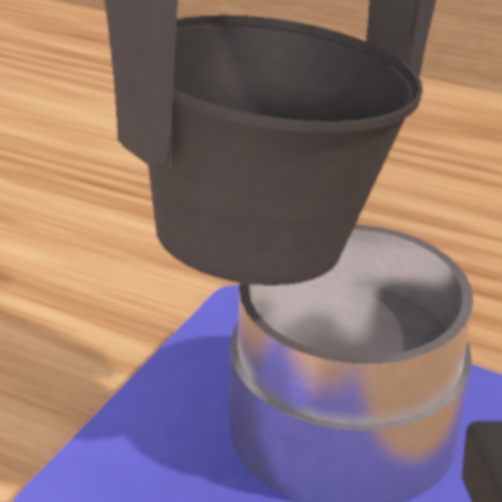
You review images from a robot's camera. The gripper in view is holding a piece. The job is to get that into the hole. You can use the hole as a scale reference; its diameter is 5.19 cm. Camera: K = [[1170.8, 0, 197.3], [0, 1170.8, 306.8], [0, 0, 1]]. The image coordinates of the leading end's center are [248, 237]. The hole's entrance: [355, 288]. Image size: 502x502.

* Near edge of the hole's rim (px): [355, 356]
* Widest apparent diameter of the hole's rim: 213 px
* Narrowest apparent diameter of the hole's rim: 126 px
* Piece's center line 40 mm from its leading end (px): [273, 81]
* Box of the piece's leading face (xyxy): [155, 195, 340, 285]
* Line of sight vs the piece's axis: 62 degrees
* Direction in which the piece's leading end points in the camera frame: [-0.12, 0.85, 0.52]
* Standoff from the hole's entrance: 11.9 mm
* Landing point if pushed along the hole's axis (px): [247, 277]
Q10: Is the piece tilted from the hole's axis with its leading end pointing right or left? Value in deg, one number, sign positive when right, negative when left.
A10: -7
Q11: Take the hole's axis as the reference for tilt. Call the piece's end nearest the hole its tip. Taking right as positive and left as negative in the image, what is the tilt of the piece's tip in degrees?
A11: -7°
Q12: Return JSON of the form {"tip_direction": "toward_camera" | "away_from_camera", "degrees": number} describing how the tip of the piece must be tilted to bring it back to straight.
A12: {"tip_direction": "away_from_camera", "degrees": 7}
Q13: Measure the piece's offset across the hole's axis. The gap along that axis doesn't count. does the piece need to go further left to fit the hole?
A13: no
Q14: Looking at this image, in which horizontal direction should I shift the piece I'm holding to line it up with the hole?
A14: To the right.
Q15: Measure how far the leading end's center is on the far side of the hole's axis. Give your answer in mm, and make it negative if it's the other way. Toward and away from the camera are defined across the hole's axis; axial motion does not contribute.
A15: 2.5
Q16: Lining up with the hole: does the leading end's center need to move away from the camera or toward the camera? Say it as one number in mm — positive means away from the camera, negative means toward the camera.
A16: -2.5
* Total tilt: 10 degrees
